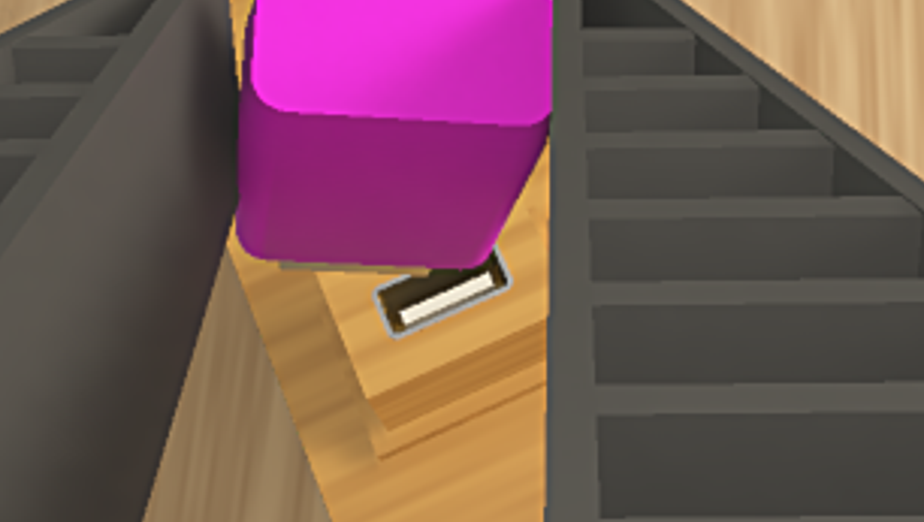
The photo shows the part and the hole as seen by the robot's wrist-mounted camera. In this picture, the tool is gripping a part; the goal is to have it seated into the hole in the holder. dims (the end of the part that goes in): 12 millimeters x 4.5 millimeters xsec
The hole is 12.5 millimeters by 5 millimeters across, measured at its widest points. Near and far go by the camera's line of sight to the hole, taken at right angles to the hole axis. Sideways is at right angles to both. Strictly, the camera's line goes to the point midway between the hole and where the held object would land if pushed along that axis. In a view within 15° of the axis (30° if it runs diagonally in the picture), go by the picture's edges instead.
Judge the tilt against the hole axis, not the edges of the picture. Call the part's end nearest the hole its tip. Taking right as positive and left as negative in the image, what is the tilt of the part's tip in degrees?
-12°
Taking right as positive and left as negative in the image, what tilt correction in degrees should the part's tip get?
12°
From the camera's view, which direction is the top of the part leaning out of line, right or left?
Right
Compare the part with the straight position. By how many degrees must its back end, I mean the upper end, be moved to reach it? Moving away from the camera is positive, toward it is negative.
+9°
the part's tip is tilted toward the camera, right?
no
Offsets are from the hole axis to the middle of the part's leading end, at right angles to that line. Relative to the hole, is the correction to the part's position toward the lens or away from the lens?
Away from the lens
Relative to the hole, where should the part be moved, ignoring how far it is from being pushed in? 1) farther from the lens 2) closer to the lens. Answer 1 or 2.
1
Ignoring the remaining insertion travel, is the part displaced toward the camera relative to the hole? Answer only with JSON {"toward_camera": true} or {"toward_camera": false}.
{"toward_camera": true}
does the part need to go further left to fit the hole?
no
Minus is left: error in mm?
-5.5 mm
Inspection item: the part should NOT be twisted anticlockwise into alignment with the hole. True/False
False
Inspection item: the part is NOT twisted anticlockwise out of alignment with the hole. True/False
True
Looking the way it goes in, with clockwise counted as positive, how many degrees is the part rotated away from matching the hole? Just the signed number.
+24
